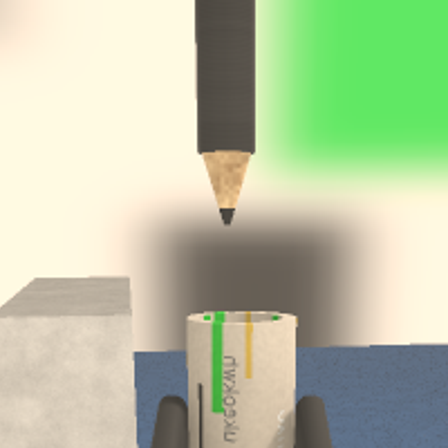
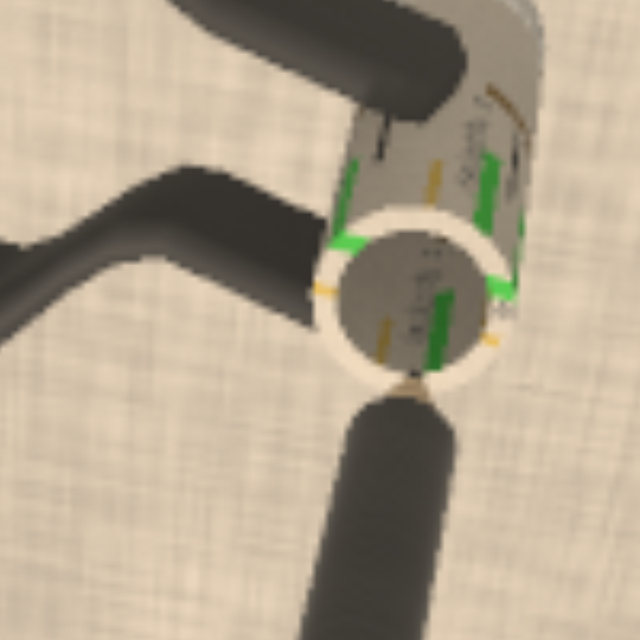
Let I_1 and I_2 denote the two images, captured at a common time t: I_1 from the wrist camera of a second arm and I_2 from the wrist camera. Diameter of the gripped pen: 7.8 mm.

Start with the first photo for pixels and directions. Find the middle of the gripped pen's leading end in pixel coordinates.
(227, 225)
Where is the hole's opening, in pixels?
(241, 317)
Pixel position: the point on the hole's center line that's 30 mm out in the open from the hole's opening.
(241, 89)
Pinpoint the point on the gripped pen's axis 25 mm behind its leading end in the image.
(225, 26)
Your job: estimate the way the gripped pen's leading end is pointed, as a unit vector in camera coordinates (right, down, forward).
[0.01, 0.96, 0.27]
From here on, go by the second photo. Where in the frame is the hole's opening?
(412, 304)
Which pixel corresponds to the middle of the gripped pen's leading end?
(415, 374)
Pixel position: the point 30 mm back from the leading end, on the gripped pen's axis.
(363, 626)
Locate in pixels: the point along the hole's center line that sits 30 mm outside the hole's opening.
(371, 534)
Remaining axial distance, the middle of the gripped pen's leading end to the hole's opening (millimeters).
12.6 mm
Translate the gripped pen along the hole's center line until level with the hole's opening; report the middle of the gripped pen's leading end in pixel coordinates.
(430, 284)
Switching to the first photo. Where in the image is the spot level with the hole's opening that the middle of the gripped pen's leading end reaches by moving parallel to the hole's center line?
(227, 316)
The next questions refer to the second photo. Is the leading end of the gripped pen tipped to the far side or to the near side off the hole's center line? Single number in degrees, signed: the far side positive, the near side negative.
0
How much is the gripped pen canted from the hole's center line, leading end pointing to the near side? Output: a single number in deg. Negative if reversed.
0
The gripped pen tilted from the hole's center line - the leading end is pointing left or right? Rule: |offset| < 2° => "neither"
neither
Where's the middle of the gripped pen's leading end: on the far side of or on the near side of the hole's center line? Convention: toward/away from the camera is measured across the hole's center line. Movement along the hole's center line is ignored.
Near side
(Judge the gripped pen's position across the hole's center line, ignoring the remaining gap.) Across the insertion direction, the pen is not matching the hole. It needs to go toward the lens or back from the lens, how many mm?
Back from the lens, 1.8 mm.
